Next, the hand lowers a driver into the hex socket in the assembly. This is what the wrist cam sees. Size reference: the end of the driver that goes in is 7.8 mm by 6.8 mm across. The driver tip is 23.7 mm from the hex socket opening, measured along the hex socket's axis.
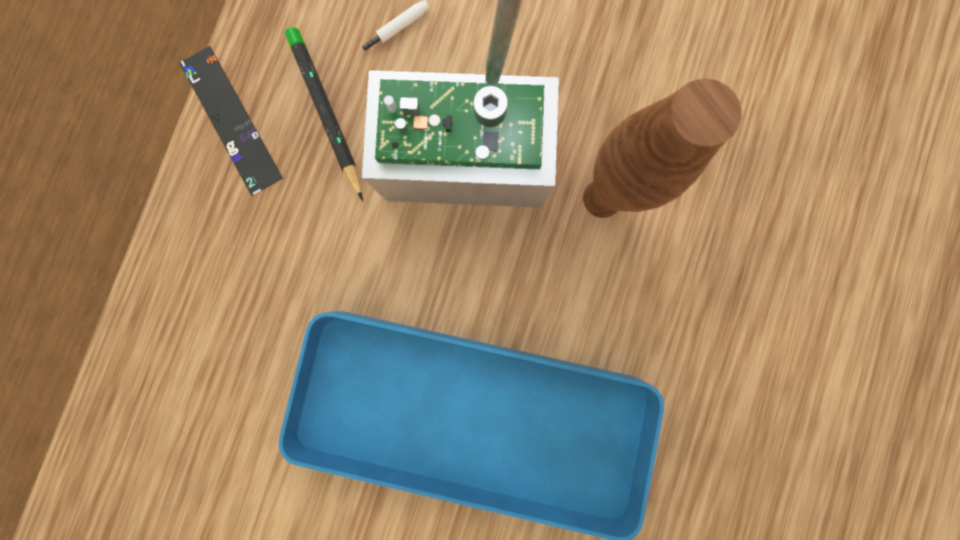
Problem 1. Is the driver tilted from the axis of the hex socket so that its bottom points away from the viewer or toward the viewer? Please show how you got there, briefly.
If it were straight, the driver would be seen about 31° from end-on
It's seen about 24° from end-on
Its back end leans 31 - 24 = 7° toward the viewer, so its bottom points away from the viewer
Answer: away
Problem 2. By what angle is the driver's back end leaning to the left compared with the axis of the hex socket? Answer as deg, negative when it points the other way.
-5
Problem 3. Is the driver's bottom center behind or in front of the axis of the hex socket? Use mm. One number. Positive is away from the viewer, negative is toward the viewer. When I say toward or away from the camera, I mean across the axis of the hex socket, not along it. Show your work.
Bottom at [492, 77], hex socket at [490, 102]
Gap along the axis ≈ 23.7 mm
Pushed straight in, it lands at [491, 103]
Its miss has a component of 1.4 px toward the viewer
Scale that way ≈ 1.85 px/mm
Offset = 1.4 / 1.85 = 0.8 mm
Answer: -0.8
